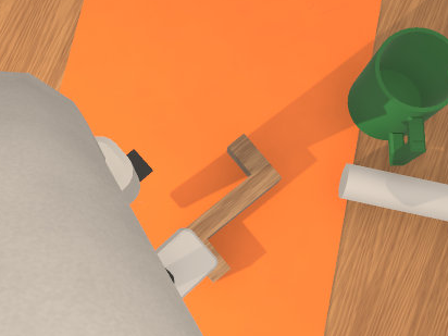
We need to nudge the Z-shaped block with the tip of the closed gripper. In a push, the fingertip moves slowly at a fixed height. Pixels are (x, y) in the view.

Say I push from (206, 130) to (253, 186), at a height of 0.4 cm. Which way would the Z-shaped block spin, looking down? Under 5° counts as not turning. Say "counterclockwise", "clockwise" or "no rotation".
clockwise
